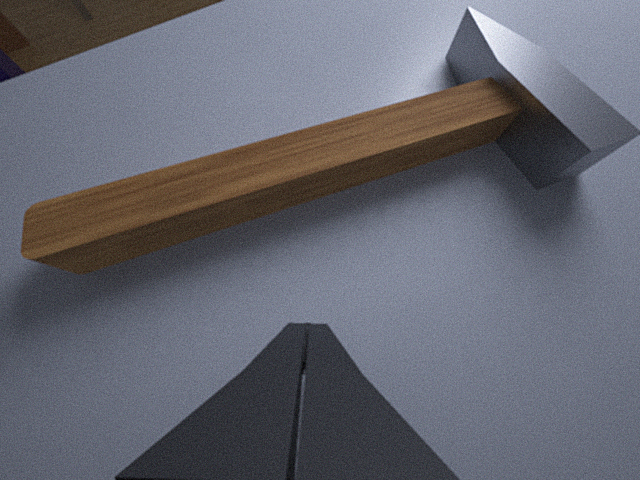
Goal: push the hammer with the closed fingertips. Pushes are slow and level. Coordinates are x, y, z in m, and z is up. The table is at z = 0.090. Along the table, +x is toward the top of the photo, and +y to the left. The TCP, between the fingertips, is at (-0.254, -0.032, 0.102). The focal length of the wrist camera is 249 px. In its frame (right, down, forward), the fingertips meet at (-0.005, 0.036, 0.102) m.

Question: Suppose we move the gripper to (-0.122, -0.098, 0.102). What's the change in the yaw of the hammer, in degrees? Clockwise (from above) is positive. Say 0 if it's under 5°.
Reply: 30

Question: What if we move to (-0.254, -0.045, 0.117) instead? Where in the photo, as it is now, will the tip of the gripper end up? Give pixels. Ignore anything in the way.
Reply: (342, 325)
